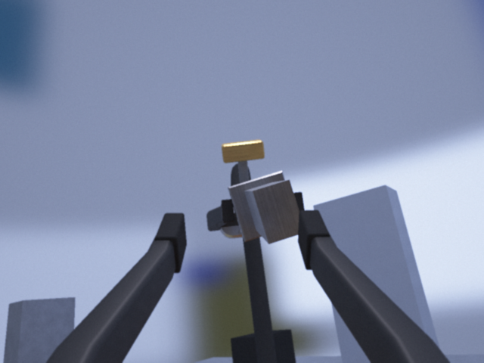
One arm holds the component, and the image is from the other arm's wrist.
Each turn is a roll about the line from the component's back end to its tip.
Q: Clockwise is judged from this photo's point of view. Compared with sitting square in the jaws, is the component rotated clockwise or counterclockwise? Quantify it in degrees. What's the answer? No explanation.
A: 11° counterclockwise

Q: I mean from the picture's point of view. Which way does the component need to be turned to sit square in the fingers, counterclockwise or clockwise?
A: clockwise

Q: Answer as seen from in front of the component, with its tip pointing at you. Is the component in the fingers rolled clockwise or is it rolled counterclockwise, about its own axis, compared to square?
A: counterclockwise
